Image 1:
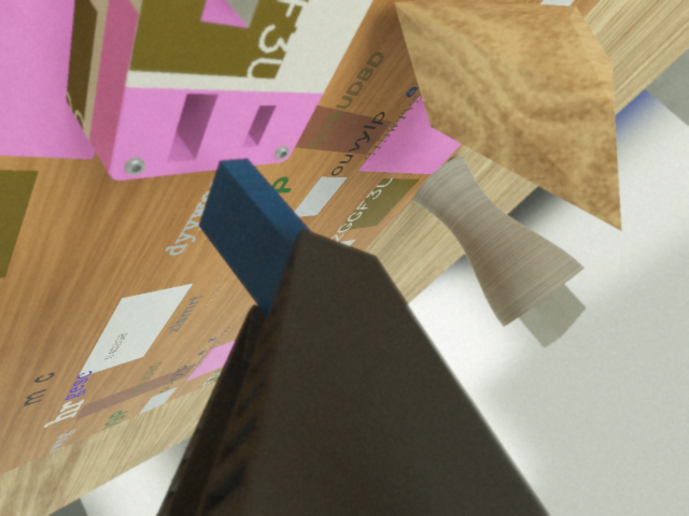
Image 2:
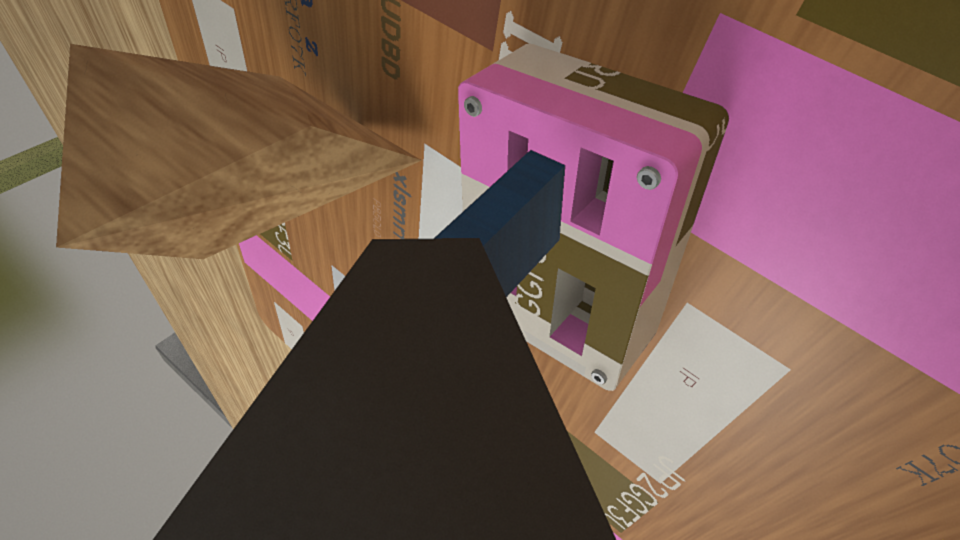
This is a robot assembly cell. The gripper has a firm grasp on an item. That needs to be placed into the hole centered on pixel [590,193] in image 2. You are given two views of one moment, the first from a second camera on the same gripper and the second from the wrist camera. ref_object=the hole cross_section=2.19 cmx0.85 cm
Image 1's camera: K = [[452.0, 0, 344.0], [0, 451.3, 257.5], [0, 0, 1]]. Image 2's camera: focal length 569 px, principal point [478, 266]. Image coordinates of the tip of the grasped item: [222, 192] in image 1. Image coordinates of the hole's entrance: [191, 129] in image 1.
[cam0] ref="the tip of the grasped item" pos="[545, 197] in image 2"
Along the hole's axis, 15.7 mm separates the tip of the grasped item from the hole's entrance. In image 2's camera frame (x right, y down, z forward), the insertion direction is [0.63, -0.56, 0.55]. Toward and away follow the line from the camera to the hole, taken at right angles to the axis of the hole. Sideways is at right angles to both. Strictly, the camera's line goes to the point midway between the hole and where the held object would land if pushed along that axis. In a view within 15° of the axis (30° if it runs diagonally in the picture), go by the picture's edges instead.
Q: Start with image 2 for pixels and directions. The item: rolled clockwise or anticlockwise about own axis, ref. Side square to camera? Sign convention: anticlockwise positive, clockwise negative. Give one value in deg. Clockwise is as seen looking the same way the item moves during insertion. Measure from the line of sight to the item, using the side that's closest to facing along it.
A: +29

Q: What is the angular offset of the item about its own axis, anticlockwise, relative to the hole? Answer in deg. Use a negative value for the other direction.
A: -1

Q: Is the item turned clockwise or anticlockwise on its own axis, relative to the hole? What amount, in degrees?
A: 1° clockwise

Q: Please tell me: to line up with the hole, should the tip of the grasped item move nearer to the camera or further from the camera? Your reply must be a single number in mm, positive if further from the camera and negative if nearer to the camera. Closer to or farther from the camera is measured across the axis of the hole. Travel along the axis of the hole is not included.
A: +4.9

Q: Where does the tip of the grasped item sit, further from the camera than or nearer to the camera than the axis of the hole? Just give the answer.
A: Nearer

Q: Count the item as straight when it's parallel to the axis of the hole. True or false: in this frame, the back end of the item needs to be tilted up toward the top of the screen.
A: True

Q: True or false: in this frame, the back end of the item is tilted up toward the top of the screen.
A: False

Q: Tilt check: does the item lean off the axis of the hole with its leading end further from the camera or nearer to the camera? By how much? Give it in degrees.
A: 5° nearer

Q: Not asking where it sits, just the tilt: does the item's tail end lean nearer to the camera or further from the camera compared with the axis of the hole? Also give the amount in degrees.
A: 5° further
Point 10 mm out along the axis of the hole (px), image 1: [210, 157]
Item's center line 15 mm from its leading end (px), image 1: [254, 232]
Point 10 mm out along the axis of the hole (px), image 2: [567, 215]
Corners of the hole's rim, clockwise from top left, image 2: [580, 147], [614, 160], [599, 235], [570, 221]
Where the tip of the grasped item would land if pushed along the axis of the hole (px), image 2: [584, 163]
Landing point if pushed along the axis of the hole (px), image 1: [193, 150]

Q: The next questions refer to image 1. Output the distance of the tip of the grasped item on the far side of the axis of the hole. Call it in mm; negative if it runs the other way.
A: +7.3

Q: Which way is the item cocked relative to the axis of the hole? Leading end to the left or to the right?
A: Left

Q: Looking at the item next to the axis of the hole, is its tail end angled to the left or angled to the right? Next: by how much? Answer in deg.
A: 4° right
